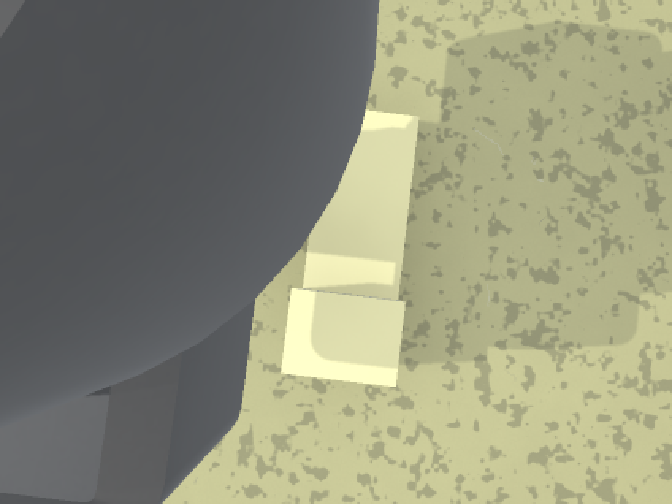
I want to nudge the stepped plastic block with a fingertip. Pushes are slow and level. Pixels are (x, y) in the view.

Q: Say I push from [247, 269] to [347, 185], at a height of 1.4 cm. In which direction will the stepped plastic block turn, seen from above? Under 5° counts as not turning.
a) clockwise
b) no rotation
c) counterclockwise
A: a
